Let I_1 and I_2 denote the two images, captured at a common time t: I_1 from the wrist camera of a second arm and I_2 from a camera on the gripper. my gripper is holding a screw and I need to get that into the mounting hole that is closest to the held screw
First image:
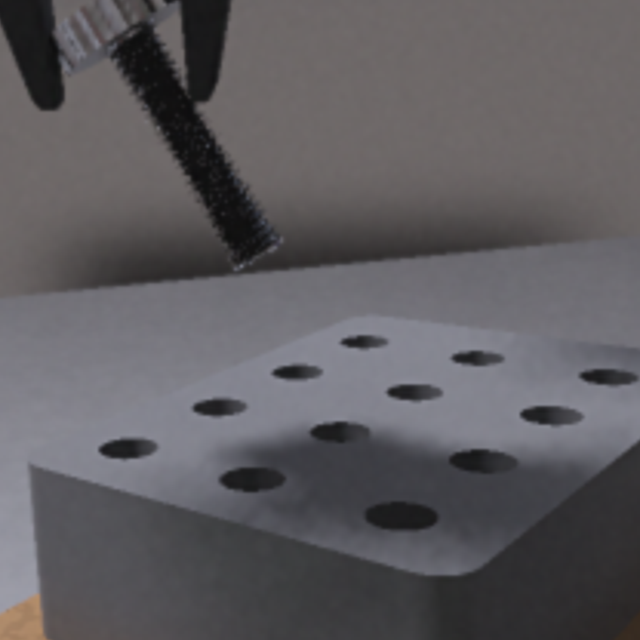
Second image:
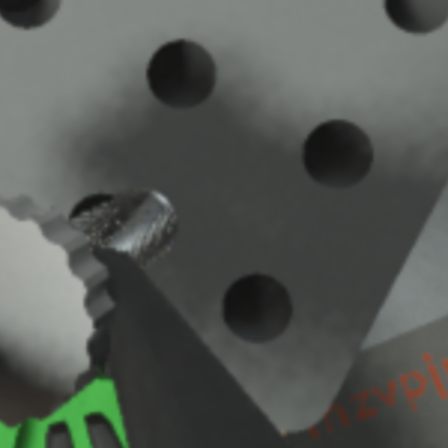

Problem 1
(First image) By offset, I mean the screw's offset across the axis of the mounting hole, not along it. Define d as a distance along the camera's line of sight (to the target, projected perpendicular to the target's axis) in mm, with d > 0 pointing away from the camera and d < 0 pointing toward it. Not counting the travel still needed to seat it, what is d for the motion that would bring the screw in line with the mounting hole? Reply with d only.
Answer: -7

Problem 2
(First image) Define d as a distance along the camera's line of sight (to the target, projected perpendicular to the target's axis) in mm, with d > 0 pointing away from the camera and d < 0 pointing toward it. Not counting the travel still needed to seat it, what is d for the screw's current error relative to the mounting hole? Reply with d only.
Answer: 7

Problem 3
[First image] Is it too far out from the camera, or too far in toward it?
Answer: Too far out from the camera, 7 mm.

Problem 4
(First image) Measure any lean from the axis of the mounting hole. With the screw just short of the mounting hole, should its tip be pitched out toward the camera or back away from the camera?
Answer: Back away from the camera

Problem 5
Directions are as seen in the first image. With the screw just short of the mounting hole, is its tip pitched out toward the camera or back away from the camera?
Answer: Out toward the camera

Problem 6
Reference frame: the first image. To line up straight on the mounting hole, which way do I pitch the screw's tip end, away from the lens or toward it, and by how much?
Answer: Away from the lens, 5°

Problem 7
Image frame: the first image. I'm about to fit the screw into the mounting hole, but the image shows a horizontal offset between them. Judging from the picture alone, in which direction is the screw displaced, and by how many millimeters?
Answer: Right, 2 mm.

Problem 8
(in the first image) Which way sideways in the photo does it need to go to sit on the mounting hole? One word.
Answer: left

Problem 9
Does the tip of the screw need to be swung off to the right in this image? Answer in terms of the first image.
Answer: No.

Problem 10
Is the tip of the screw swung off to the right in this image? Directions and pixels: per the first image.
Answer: Yes.

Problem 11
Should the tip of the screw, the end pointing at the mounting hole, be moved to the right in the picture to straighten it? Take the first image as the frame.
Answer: No
